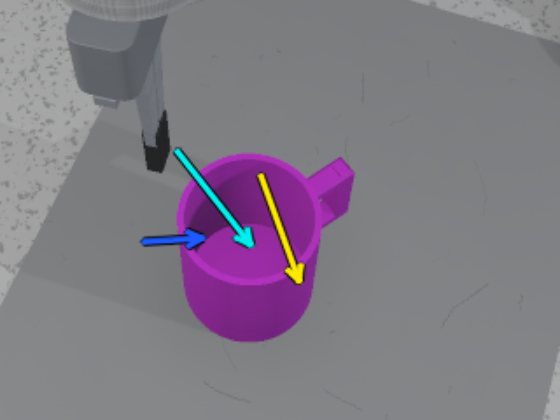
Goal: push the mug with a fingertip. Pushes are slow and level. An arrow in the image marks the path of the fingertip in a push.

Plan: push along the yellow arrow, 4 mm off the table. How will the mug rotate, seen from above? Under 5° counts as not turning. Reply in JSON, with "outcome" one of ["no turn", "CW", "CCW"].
{"outcome": "CW"}
